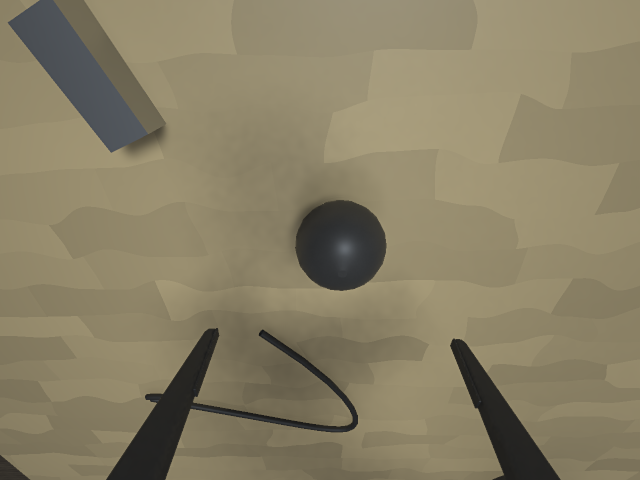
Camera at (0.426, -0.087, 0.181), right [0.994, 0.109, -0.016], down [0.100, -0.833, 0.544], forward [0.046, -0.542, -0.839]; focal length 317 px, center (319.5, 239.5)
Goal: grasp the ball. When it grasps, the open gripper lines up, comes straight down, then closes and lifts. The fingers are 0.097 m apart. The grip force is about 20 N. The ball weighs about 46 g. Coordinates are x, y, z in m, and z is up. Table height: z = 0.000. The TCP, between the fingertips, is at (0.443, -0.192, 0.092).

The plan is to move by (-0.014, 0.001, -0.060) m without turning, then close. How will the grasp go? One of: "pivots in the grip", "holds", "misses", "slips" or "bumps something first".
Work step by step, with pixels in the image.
Open fingertips: (224, 244) and (393, 252)
Their height above the table: 0.032 m
Way in: clear.
The fingers overlap it by 0.021 m from their tips.
Width at the pads: 0.050 m
Once gripped, the pads press on it about 10° from head-on.
Weight: about 46 g
Center of mass: (340, 245), 0.001 m horizontally from the middle of where it's gripped
The pads can hold that.
Answer: holds

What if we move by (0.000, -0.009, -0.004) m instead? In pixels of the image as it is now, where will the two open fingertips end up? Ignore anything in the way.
(222, 337) and (441, 347)

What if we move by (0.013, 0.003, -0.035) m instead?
(263, 275) and (454, 284)

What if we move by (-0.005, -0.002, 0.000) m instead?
(206, 333) and (438, 343)
